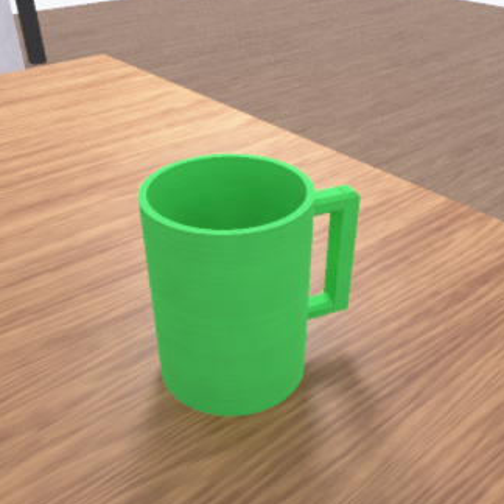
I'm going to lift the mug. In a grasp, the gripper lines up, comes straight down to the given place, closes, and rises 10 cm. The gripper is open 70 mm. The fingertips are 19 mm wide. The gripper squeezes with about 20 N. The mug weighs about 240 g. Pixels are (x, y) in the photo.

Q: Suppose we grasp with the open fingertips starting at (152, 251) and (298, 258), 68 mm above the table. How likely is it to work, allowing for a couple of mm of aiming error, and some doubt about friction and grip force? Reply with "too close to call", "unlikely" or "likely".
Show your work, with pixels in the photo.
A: Way in: a finger hits the mug at (307, 200).
Answer: unlikely
